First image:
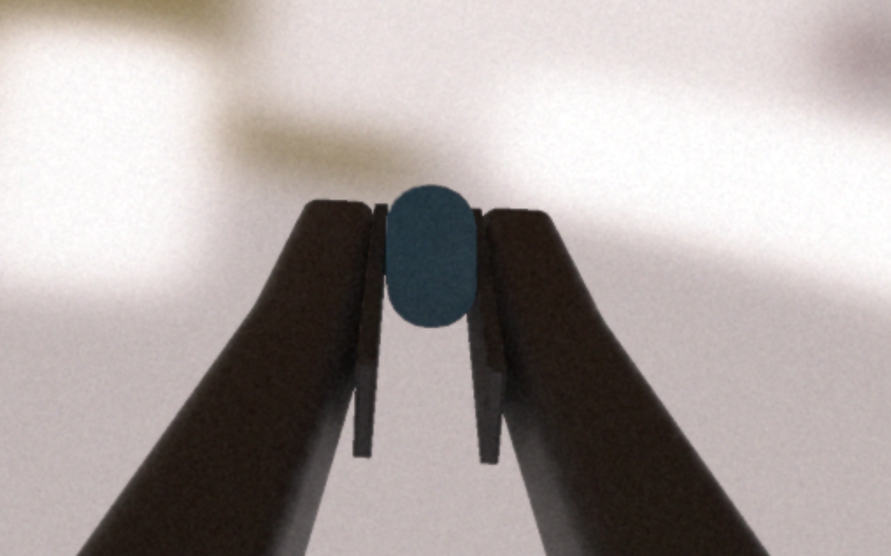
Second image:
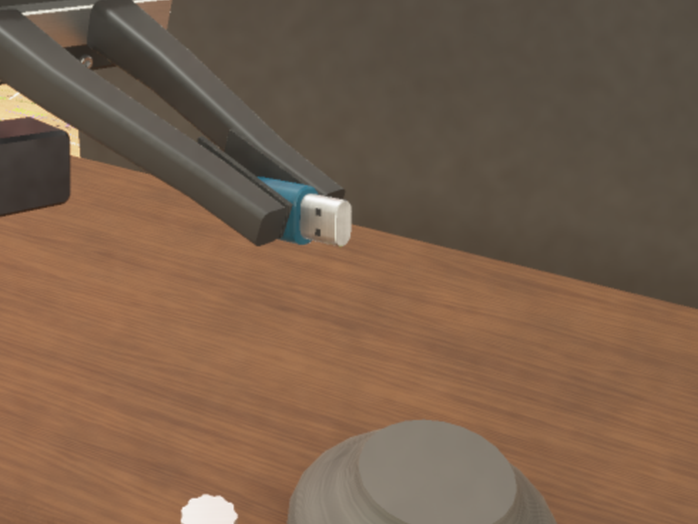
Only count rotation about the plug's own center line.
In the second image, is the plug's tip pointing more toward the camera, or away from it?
Toward
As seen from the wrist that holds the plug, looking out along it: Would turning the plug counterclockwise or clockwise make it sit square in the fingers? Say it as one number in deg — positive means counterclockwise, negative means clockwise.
-3
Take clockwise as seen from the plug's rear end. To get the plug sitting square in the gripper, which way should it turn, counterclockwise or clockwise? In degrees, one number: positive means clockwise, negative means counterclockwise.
3
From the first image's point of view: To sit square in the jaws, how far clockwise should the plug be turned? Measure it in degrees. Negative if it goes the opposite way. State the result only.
3
